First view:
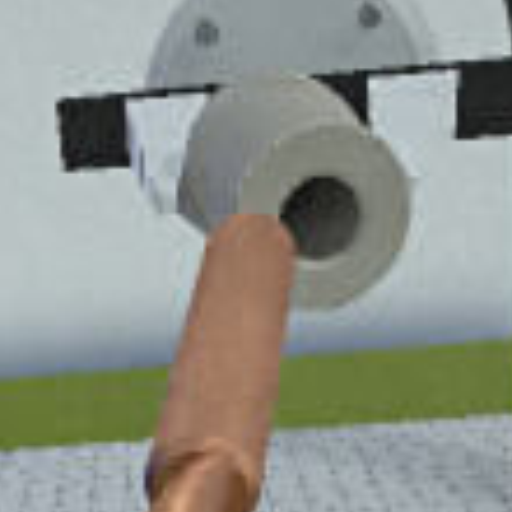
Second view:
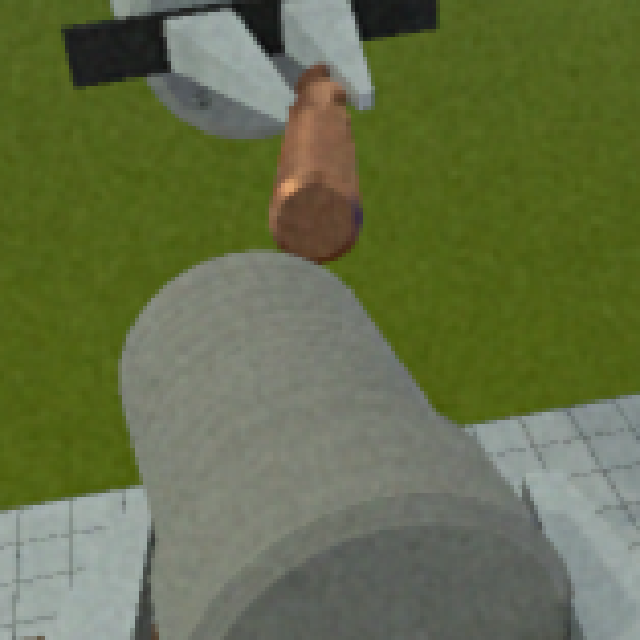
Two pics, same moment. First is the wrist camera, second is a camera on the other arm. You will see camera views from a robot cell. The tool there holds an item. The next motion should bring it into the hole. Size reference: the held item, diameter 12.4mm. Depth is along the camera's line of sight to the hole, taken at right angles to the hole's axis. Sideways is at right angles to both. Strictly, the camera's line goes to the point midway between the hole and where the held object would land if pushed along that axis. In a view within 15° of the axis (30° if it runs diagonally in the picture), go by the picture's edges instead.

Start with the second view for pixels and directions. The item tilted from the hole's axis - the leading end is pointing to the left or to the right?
left
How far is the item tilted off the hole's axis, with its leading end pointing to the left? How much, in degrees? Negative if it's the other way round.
+10
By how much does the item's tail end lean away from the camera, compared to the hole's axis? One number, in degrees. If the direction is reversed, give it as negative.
+14
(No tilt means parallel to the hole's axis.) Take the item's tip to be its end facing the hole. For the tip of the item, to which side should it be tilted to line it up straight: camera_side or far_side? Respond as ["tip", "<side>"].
["tip", "far_side"]
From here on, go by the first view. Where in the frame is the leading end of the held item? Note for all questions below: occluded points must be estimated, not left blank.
(250, 253)
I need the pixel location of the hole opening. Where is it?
(321, 221)
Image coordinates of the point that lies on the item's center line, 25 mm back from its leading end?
(231, 342)
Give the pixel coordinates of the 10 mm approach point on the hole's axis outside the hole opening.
(335, 236)
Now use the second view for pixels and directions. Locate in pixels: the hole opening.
(248, 369)
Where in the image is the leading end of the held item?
(315, 221)
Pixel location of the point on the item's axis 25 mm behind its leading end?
(317, 180)
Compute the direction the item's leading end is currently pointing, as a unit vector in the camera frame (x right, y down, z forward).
[0.00, 0.40, -0.92]
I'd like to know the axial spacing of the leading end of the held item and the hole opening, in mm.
27.3
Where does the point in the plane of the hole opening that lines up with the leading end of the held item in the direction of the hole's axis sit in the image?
(380, 310)
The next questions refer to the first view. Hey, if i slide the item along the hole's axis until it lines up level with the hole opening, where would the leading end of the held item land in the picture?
(221, 207)
